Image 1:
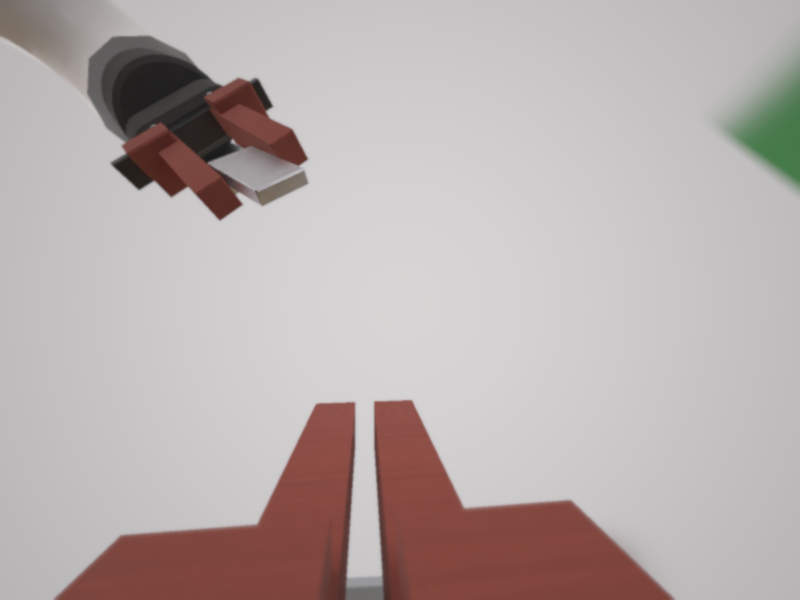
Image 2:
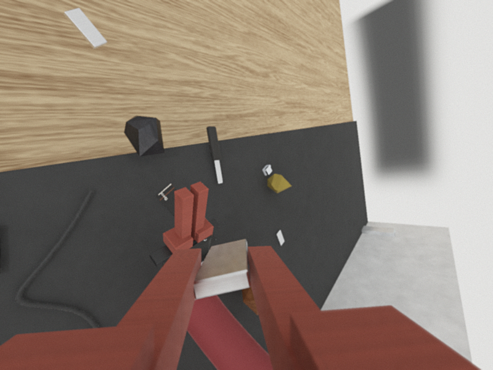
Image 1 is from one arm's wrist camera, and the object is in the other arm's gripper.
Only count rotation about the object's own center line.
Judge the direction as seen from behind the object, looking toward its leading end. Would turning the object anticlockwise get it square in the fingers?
no

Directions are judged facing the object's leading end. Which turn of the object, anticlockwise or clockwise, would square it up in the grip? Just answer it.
anticlockwise

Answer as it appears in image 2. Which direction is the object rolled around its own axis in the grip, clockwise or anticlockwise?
anticlockwise

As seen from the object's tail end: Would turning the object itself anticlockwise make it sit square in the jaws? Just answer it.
no
